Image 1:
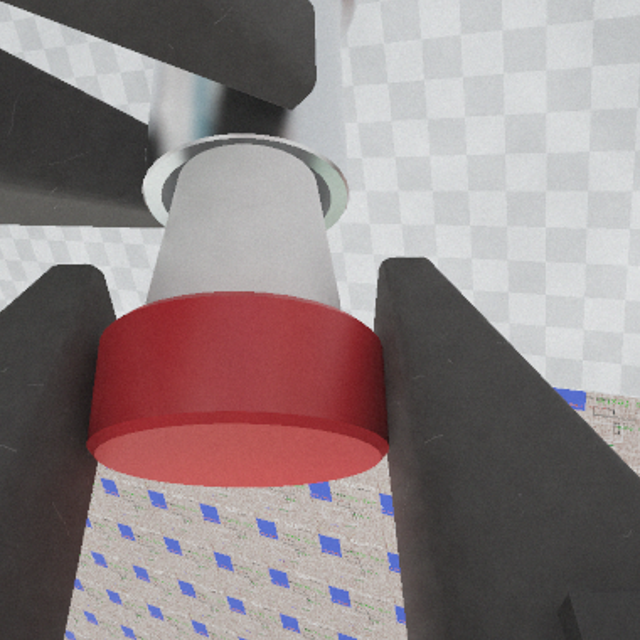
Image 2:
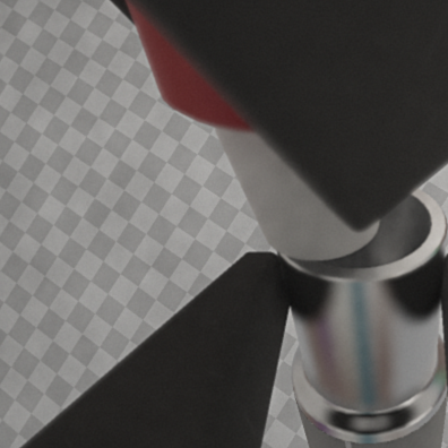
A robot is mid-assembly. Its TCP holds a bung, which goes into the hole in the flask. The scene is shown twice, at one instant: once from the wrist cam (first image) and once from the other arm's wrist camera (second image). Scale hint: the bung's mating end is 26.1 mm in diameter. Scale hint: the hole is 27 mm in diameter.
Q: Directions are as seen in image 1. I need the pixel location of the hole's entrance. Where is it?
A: [246, 202]
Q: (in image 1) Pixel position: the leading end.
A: [247, 188]
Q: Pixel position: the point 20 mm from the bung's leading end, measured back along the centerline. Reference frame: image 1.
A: [244, 310]
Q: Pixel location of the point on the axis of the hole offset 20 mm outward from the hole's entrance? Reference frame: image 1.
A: [245, 316]
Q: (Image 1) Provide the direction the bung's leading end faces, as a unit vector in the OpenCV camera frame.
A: [-0.01, -0.90, 0.43]
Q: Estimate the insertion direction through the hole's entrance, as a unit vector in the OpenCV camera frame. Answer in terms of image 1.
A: [-0.02, -0.91, 0.42]
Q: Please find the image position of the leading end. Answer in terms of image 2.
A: [322, 222]
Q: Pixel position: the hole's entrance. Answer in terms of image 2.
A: [360, 221]
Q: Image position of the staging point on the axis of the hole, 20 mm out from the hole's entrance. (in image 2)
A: [353, 119]
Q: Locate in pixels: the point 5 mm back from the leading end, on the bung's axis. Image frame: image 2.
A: [318, 199]
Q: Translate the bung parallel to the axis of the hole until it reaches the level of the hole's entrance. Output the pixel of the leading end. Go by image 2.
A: [323, 233]
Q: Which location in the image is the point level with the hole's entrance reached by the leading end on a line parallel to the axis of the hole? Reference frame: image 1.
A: [248, 173]
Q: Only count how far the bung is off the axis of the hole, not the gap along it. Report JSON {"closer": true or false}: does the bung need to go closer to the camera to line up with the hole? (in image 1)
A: {"closer": false}
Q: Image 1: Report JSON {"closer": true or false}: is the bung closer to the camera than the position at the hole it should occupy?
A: {"closer": true}
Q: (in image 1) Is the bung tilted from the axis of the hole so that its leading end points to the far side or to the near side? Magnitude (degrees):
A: 0 degrees
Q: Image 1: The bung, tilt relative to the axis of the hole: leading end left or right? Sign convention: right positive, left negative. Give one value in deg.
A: 1
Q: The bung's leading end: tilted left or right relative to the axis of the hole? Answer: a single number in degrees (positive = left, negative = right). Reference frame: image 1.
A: -1
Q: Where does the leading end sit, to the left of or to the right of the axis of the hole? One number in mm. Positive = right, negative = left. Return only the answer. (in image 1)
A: 0.1
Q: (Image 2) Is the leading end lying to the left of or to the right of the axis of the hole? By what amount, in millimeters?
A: 7.1 mm left
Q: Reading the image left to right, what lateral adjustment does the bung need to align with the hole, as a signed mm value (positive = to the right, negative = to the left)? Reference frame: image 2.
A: +7.1 mm
